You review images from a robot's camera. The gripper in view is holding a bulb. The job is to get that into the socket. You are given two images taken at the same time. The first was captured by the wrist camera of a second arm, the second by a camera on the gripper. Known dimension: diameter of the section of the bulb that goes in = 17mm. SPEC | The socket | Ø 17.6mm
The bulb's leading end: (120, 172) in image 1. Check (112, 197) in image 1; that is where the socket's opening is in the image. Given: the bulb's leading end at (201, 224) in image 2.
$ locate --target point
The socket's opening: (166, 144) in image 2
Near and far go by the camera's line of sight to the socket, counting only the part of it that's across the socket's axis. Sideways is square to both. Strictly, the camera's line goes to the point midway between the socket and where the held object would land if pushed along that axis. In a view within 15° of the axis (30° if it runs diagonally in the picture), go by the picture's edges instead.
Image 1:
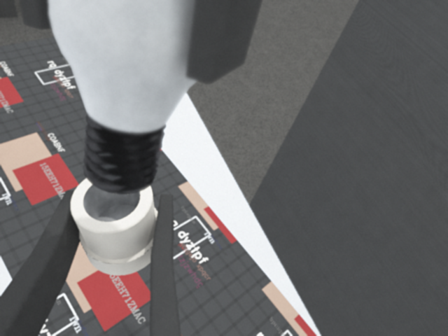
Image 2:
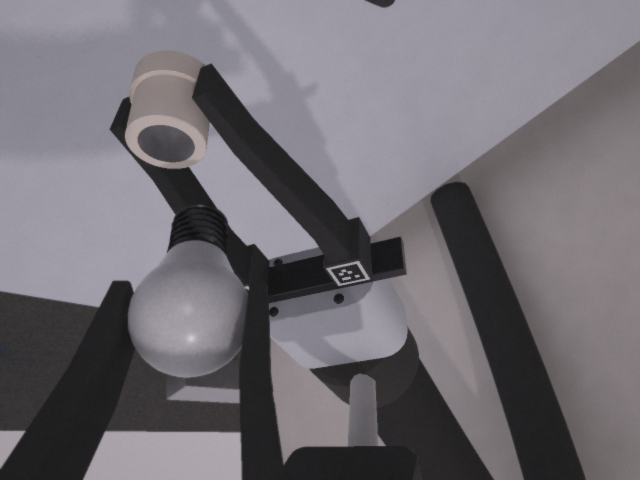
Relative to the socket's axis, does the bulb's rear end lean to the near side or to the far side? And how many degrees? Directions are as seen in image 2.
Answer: Near side, 18°
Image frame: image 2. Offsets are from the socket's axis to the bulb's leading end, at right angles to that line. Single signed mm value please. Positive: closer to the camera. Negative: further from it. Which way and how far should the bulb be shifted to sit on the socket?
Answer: 2
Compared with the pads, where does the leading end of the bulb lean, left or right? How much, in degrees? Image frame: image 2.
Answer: Left, 6°
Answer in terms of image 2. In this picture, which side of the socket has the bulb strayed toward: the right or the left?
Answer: It has strayed toward the right.
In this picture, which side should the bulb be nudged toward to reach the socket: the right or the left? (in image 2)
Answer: It should be nudged toward the left.
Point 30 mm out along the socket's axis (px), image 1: (91, 129)
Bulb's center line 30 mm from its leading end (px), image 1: (135, 50)
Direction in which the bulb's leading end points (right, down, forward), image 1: [-0.26, 0.79, 0.56]
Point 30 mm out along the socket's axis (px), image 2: (153, 223)
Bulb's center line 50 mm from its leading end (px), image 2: (186, 364)
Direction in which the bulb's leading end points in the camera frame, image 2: [-0.11, -0.66, 0.74]
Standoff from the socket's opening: 26 mm
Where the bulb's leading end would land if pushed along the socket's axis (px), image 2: (208, 156)
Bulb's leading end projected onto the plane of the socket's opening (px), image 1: (133, 228)
